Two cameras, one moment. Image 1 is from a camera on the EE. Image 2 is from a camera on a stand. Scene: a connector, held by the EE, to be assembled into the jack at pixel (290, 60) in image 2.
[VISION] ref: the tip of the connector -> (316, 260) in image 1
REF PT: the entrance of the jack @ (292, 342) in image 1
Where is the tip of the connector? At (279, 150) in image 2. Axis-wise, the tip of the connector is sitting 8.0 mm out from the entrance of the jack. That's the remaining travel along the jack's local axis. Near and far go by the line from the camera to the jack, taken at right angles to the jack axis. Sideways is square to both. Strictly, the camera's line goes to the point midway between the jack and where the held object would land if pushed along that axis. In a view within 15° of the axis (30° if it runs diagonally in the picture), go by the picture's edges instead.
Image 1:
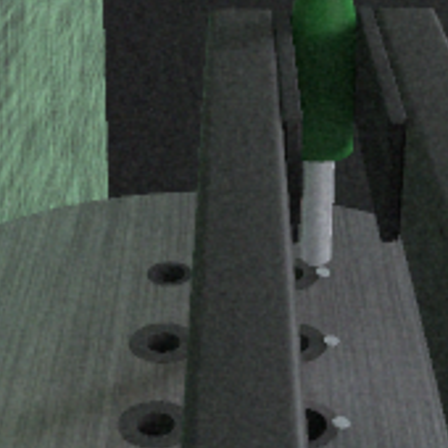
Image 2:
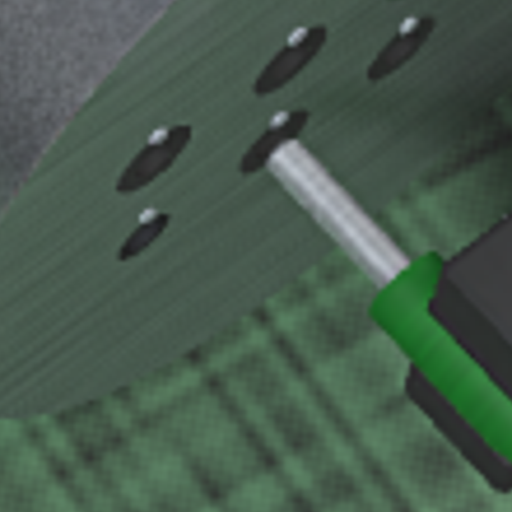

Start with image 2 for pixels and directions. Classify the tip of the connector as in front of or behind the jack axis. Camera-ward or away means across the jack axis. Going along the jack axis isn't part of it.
in front
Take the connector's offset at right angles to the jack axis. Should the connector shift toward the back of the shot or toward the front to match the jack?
Toward the back
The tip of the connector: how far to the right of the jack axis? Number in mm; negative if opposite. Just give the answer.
-6.8
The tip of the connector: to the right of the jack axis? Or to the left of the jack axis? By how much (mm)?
6.8 mm left
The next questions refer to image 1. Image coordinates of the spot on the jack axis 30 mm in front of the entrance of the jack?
(297, 150)
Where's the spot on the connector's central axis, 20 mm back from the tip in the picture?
(320, 134)
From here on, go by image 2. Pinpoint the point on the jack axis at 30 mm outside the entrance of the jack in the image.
(495, 277)
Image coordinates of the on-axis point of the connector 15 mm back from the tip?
(382, 261)
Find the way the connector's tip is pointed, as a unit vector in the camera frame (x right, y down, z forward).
[-0.62, -0.72, 0.31]
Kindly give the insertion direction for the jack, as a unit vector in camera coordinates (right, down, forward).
[-0.62, -0.72, 0.31]
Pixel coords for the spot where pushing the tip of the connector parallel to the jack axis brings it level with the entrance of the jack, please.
(225, 93)
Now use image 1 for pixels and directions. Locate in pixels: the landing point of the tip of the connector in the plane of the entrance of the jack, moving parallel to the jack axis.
(314, 306)
